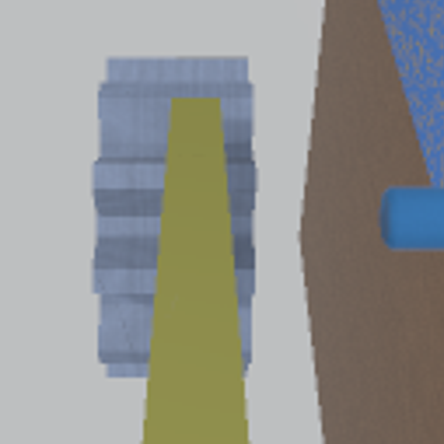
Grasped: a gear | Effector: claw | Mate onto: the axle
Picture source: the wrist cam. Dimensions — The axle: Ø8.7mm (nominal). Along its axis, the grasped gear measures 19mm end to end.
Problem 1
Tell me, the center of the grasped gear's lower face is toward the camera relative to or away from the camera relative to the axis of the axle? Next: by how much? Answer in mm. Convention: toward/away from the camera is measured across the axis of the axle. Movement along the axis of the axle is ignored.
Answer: Can't tell exactly from this view: somewhere between 4 mm toward and 7 mm away. A closer look or another angle would help.
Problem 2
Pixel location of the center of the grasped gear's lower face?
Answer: x=246, y=216
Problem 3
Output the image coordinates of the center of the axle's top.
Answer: x=384, y=217
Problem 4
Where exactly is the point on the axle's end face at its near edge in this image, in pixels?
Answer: x=390, y=218
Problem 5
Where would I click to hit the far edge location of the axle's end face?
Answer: x=379, y=217
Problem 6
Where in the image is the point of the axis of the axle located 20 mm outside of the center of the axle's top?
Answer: x=241, y=217
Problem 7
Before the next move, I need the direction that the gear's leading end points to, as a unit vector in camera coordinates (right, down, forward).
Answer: [1.00, 0.00, 0.00]
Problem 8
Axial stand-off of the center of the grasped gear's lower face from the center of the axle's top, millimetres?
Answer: 19 mm
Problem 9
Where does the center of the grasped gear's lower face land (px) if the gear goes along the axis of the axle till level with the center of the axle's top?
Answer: x=384, y=217
